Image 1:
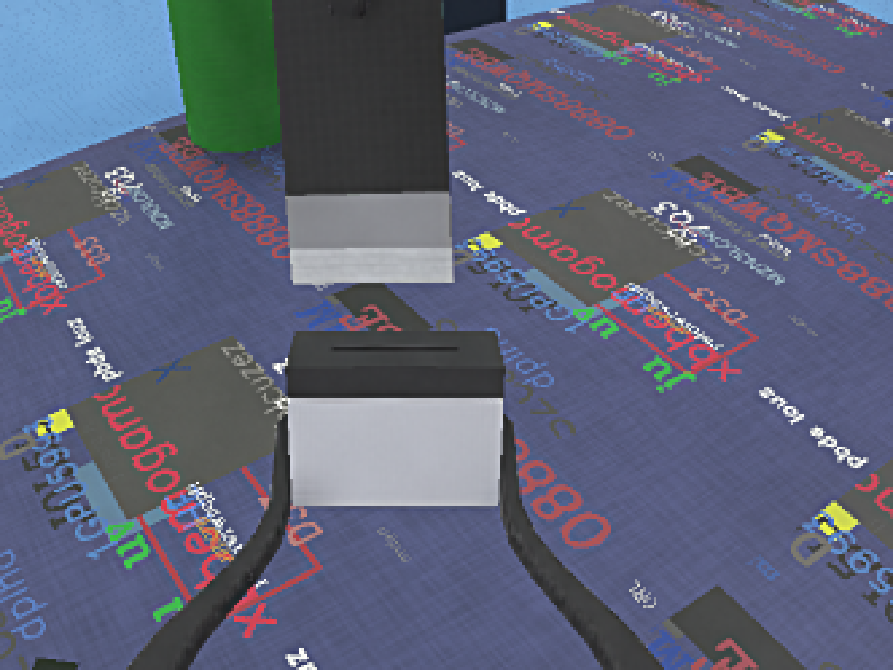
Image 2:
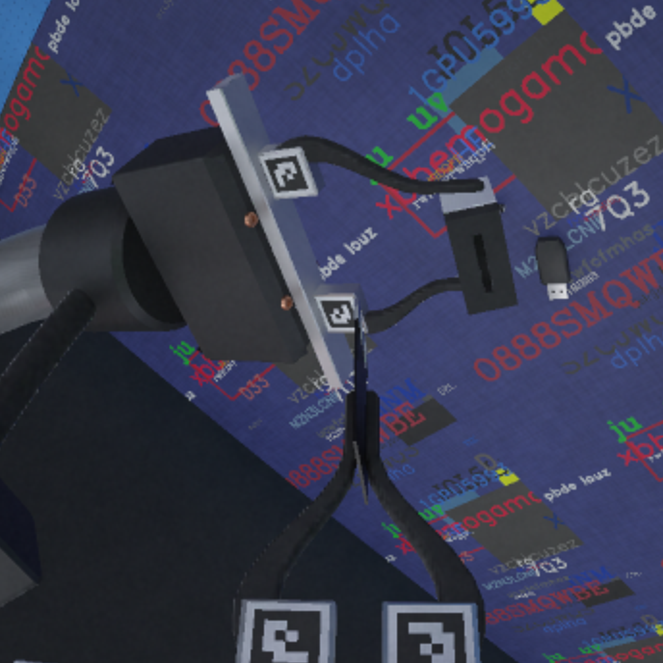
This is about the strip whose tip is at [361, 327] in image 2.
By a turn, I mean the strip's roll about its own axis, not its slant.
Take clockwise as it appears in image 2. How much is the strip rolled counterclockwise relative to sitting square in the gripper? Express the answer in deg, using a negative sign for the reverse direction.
8
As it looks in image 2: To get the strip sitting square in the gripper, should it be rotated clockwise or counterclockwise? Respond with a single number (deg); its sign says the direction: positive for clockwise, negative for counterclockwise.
8
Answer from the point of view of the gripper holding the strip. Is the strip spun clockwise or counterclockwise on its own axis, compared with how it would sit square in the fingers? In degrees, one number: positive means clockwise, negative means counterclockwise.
-8
